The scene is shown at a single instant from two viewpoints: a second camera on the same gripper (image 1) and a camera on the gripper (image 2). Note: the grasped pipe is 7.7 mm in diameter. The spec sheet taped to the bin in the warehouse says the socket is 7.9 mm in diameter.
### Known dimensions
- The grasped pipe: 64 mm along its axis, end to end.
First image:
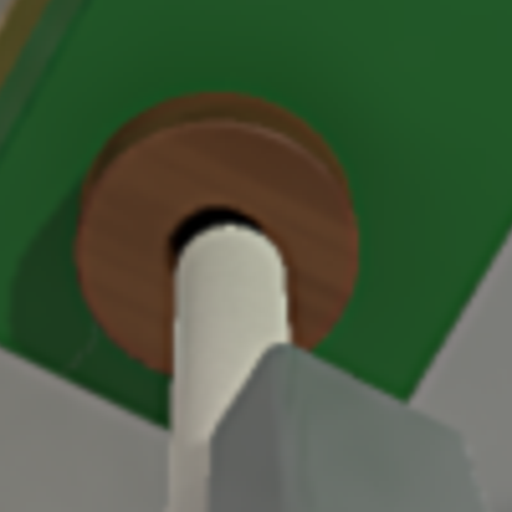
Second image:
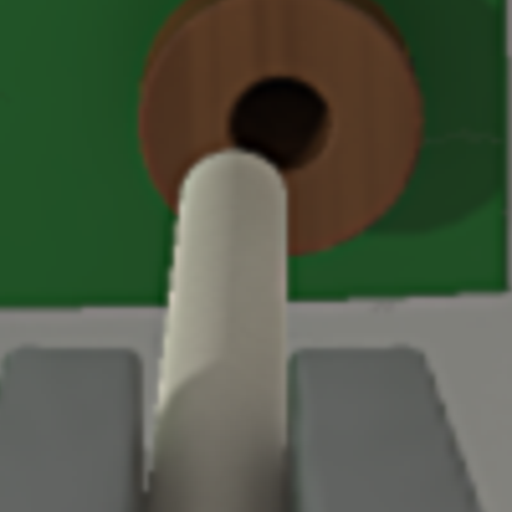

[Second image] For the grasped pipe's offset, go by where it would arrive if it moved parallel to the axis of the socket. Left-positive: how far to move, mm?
-3.8 mm
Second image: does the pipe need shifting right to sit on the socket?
yes
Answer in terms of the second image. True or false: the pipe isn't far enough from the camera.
False
